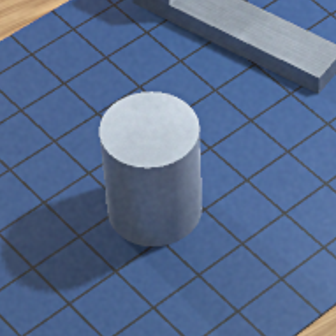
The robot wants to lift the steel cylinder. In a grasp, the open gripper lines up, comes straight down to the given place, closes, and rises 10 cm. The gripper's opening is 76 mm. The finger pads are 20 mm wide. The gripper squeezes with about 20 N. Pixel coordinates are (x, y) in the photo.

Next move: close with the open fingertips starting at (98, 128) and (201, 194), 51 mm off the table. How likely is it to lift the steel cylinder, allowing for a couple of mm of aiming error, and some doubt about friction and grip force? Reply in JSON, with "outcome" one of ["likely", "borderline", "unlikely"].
{"outcome": "likely"}
